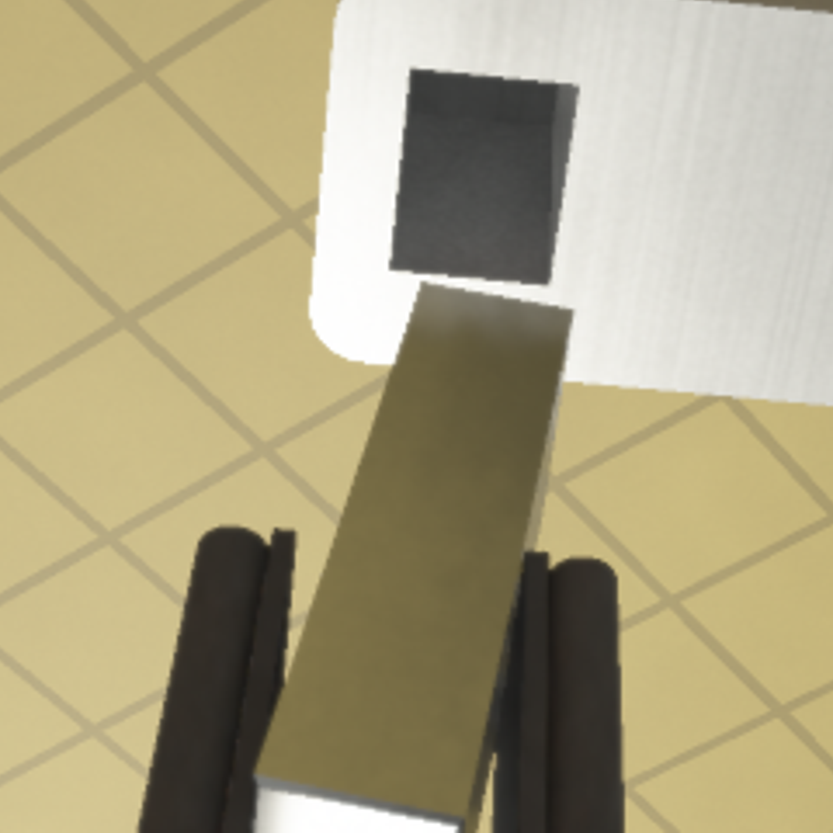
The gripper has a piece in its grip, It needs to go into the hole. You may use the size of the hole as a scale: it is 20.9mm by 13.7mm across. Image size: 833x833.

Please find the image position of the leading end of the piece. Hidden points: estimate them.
x=484, y=396
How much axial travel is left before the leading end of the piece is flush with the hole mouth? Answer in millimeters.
23 mm
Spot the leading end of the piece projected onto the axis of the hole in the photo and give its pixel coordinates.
x=469, y=380
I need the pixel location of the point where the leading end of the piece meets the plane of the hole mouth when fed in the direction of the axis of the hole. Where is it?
x=494, y=194
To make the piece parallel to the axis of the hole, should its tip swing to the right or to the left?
Left
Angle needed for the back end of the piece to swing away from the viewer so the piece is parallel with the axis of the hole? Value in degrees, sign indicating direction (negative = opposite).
+6
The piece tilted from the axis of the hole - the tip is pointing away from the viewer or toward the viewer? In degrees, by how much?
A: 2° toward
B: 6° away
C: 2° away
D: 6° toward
B
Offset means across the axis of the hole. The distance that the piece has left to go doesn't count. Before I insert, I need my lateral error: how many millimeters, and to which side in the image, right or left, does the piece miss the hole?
1 mm, right
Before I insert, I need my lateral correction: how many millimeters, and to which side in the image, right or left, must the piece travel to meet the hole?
1 mm, left
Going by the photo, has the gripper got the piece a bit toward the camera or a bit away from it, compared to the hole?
A bit away from the camera, 1 mm.
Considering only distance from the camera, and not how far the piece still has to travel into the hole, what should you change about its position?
Move it closer to the camera
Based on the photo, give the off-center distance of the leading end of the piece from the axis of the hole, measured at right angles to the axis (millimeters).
2 mm
